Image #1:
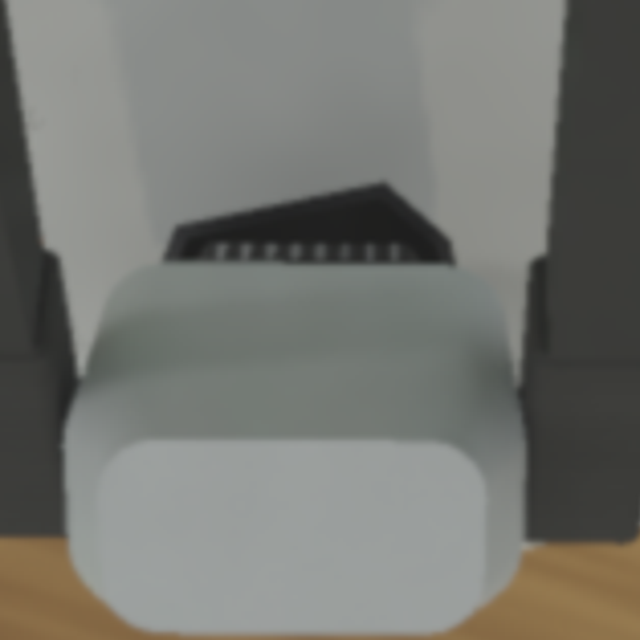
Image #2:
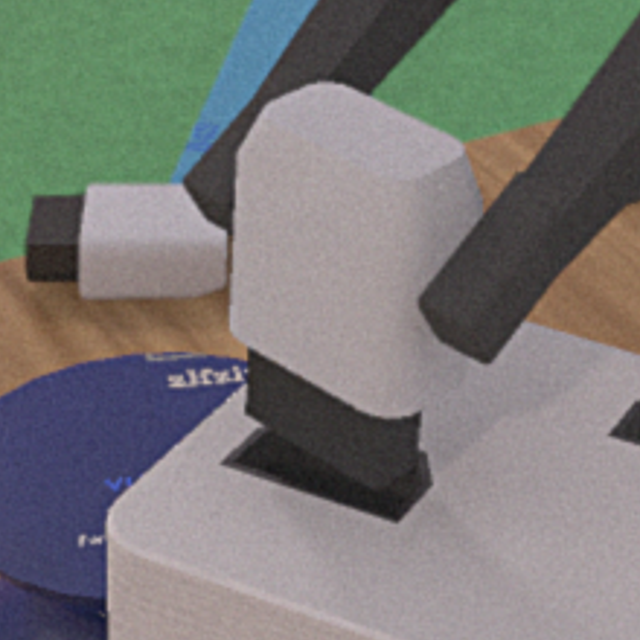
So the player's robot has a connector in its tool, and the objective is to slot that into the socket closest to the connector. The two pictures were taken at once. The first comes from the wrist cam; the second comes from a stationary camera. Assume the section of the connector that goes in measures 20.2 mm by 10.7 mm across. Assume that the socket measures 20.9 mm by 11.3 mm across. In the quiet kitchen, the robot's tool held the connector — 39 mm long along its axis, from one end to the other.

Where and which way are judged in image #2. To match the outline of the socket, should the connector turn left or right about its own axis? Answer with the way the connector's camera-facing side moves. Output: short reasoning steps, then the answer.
Across its tip, its midline runs from (277, 397) to (408, 472)
Matched to the socket, that would run from (264, 406) to (420, 462)
So it's rolled about 13° left
Answer: Right
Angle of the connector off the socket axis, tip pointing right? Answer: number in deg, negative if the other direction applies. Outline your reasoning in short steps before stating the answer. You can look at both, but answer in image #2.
Tip at (341, 434)
30 mm back along its center line: (357, 205)
If it were straight, that would be at (347, 203)
The difference has a component of 10.0 px right
At about 9.29 px/mm, that's 10.0 / 9.29 = 1.1 mm
Its tail end leans asin(1.1 / 30) = 2° that way, so its tip points left
Answer: -2
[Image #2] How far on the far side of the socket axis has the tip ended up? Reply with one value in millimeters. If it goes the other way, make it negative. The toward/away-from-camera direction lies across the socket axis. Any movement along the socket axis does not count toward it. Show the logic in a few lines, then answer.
Image #2: tip at (341, 434), socket at (337, 462)
Image #1: tip at (308, 314), socket at (301, 290)
Let g be the gap along the axis, d the offset away from image #2's camera, and s the offset to the right in image #2
s ≈ 0.4 mm
In image #2 it looks 3.2 mm out along the axis: 0.82 g + 0.58 d = 3.2
In image #1 it looks 0.8 mm across the axis (right is positive): -0.8 d + 0.6 s = 0.8
Solving: g = 4.4 mm, d = -0.7 mm
Answer: -0.7
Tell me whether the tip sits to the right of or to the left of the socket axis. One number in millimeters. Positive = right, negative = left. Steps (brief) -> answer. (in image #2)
Tip at (341, 434), socket at (337, 462)
Gap along the axis ≈ 4.4 mm
Pushed straight in, it lands at (341, 466)
Its miss has a component of 3.5 px right
Scale that way ≈ 8.83 px/mm
Offset = 3.5 / 8.83 = 0.4 mm
Answer: 0.4
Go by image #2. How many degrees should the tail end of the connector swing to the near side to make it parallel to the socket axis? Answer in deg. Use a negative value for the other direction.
-1
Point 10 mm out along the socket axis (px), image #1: (292, 336)
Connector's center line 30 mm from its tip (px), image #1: (297, 475)
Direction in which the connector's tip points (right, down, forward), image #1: [-0.01, -0.40, 0.92]
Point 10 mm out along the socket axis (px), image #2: (339, 389)
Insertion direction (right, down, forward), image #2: [-0.08, 0.91, 0.40]
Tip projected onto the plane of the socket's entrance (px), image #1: (312, 293)
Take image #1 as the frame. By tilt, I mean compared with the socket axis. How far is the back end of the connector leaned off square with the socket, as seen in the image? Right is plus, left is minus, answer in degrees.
2°
